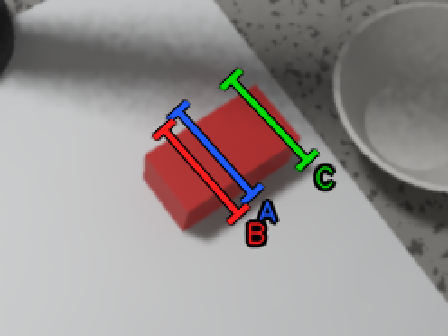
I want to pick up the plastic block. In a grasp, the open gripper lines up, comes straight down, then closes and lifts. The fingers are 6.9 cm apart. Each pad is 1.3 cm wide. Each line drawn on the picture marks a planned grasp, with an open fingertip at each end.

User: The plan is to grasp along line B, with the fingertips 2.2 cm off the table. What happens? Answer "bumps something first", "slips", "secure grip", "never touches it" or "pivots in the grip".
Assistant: secure grip
